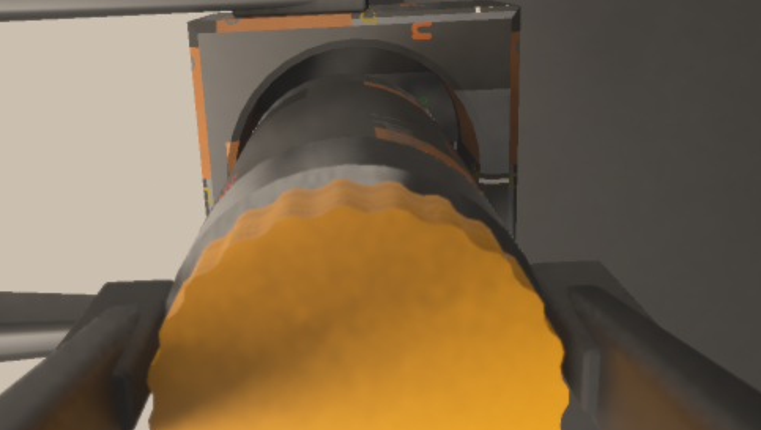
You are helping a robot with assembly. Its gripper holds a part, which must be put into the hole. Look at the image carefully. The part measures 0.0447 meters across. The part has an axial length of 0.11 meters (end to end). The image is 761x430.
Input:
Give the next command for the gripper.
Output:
It's lined up and straight, so guide it straight in.

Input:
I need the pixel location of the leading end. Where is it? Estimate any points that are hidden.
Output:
(347, 179)

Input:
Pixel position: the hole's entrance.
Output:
(358, 174)

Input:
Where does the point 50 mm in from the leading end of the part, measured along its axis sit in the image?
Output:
(350, 244)

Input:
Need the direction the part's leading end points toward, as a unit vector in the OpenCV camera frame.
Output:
[0.00, -0.34, 0.94]

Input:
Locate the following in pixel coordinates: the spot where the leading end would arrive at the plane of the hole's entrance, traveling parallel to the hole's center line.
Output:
(347, 177)
